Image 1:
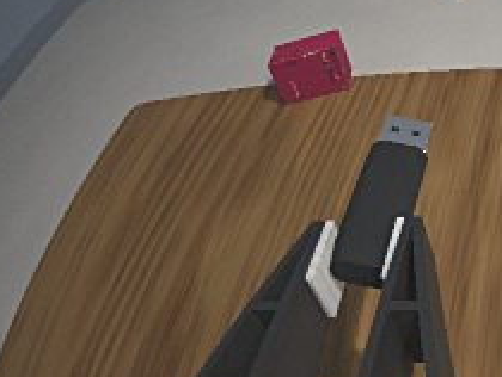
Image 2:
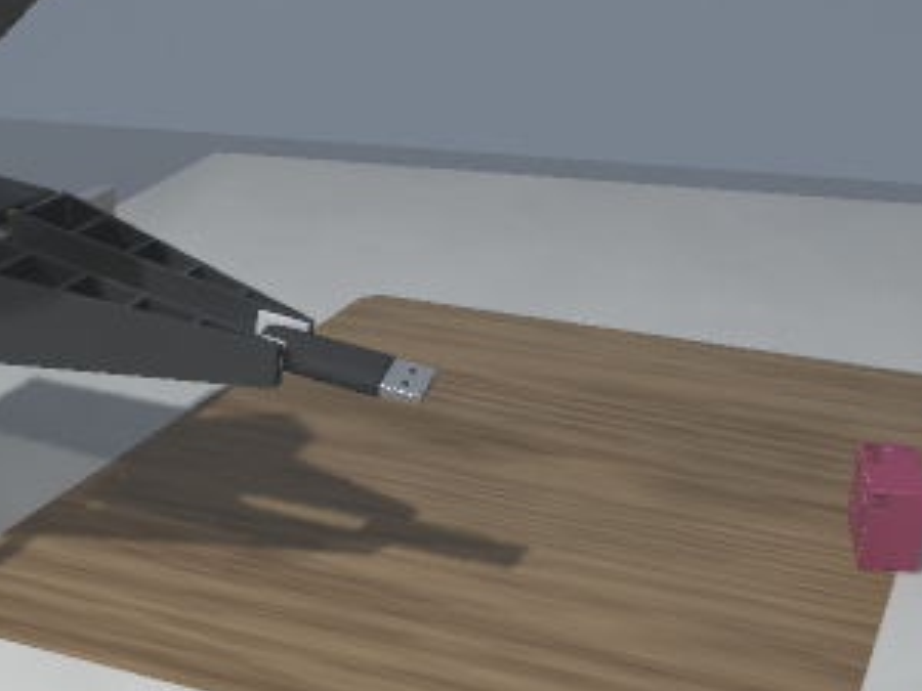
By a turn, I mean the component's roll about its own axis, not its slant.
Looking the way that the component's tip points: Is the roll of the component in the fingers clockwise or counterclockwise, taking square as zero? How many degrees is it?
18.6° clockwise
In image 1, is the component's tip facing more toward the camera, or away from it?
away
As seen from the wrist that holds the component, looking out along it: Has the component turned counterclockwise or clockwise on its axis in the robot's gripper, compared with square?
clockwise
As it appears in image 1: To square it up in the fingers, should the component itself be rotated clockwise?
no
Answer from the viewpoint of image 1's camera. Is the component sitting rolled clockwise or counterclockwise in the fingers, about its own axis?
clockwise
